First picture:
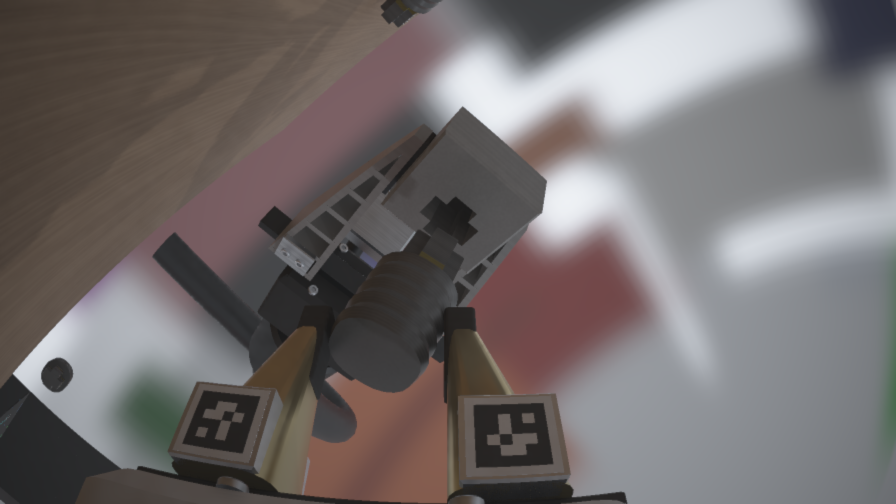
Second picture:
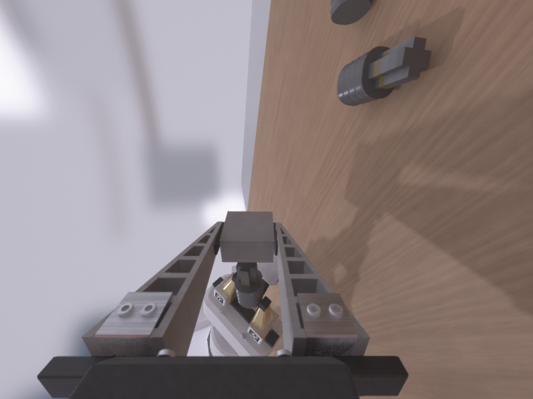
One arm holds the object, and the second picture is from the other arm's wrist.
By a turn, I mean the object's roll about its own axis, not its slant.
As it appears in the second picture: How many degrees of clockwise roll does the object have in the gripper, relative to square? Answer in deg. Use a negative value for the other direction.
-28.1
